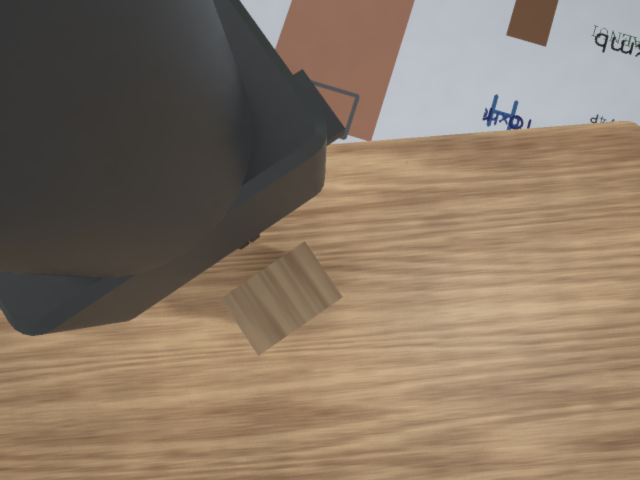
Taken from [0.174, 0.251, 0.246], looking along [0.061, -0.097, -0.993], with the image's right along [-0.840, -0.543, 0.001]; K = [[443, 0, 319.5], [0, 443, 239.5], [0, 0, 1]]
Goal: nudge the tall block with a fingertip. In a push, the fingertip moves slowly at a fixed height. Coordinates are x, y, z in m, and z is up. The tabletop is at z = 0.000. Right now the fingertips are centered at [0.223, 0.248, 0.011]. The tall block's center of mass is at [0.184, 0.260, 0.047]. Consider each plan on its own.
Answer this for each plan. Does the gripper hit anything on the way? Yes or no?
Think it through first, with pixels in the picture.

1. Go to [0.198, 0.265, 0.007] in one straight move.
Path of the gripper's tip: [245, 236] to [268, 289]
Height above the table: 0.011 m to 0.007 m
After 0.024 m, a finger hits the tall block at [294, 249].
Answer: Yes

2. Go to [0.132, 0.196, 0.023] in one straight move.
Path of the gripper's tip: [245, 236] to [448, 245]
Height above the table: 0.011 m to 0.023 m
After 0.039 m, a finger hits the tall block at [292, 250].
Answer: Yes
